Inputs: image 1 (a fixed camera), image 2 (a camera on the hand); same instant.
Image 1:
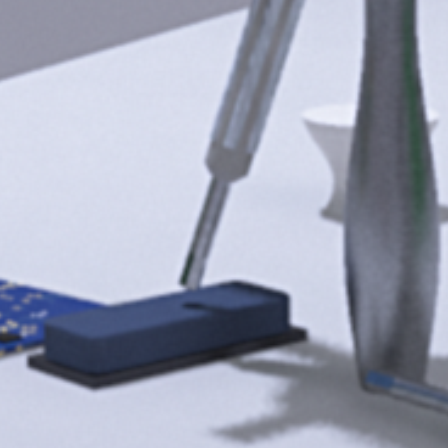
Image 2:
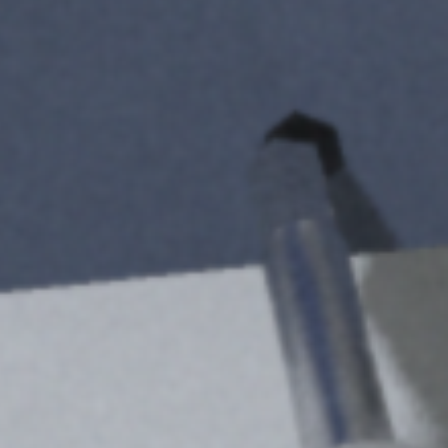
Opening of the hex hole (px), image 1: (192, 305)
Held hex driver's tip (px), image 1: (188, 287)
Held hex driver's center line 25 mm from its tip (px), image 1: (214, 204)
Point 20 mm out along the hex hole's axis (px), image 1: (192, 236)
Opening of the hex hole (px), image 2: (304, 150)
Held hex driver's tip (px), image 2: (285, 169)
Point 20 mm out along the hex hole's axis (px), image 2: (265, 292)
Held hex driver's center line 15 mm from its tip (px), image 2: (314, 300)
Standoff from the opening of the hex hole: 5.2 mm
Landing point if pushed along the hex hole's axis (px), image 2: (294, 135)
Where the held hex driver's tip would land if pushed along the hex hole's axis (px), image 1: (188, 304)

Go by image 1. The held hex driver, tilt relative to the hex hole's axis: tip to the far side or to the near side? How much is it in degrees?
1° to the near side

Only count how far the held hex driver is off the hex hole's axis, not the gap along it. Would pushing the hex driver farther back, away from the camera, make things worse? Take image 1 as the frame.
Yes

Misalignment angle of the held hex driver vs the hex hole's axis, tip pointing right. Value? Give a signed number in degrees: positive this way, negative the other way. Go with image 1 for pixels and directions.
-18

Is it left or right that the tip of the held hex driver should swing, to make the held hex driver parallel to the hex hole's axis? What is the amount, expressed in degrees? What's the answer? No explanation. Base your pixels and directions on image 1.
18° right

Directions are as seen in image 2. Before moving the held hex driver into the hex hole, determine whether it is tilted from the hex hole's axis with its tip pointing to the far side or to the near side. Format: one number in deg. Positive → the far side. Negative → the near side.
-3

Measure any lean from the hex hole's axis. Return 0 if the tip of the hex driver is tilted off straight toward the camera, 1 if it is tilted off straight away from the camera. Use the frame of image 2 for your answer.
0

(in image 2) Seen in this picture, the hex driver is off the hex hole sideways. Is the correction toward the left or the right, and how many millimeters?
Toward the right, 1.0 mm
